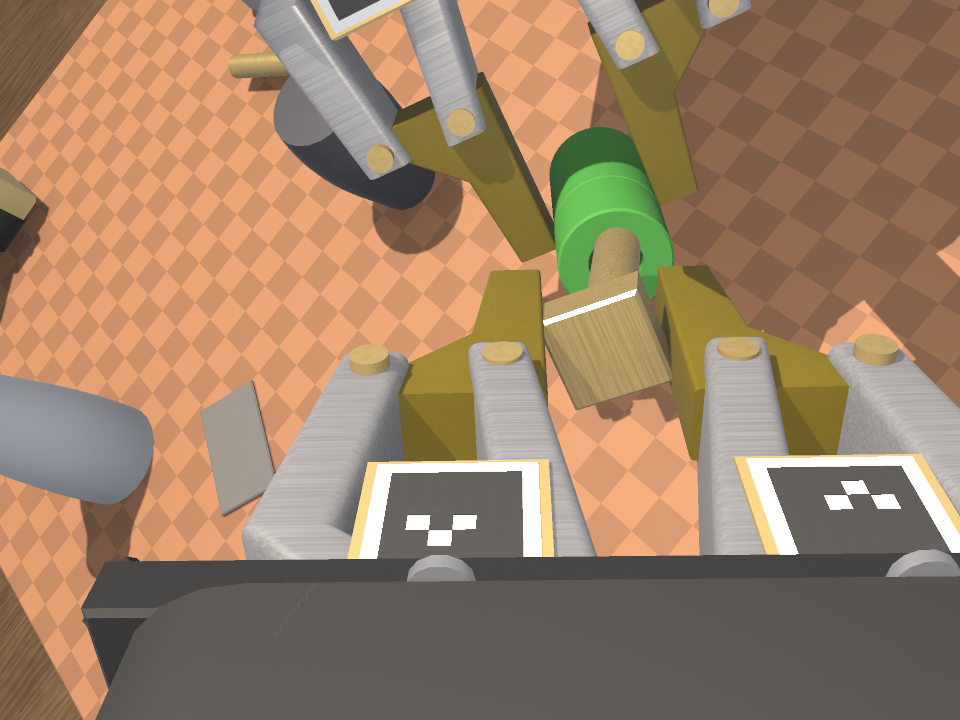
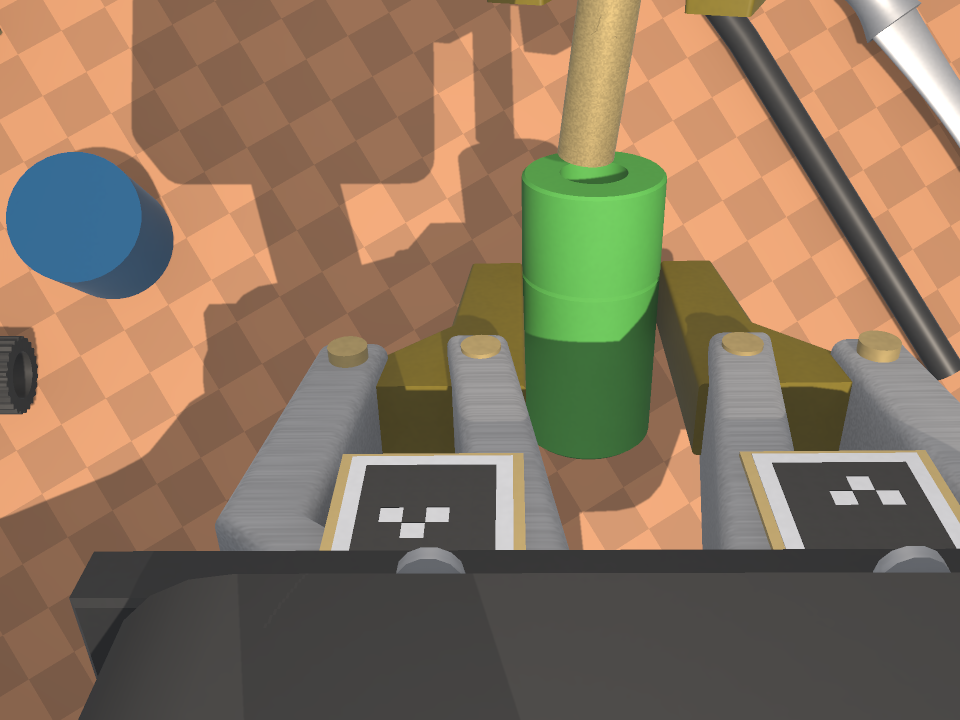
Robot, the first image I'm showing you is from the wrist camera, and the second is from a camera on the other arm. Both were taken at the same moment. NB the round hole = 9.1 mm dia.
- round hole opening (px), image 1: (615, 263)
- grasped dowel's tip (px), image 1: (617, 248)
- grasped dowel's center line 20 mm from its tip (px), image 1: (611, 302)
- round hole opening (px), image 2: (593, 172)
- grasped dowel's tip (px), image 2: (585, 154)
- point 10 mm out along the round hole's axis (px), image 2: (596, 96)
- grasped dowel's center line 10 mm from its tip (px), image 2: (597, 77)
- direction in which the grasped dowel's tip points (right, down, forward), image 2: [-0.07, 0.80, 0.60]
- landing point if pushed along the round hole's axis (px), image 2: (584, 183)
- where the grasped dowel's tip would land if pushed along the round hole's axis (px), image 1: (615, 238)

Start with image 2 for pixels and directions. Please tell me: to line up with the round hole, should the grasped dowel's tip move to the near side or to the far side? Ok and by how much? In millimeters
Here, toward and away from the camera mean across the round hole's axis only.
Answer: 4 mm to the far side

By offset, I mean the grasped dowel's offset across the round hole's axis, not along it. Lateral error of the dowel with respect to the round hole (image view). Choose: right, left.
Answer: Left

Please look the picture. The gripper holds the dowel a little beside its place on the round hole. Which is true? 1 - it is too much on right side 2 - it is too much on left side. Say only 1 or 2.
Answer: 2

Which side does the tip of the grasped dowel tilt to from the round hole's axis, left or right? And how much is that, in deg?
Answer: 6° left

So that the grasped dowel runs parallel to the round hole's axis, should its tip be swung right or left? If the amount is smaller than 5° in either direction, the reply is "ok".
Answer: right

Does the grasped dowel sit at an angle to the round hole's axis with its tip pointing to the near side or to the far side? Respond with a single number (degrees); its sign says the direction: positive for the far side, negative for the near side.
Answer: 6

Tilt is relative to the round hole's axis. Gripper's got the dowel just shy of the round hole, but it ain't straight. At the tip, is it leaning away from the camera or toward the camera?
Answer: Away

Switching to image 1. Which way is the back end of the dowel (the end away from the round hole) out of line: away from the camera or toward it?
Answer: Toward it

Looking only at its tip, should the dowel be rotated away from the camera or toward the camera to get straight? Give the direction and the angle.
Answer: Toward the camera, 5°
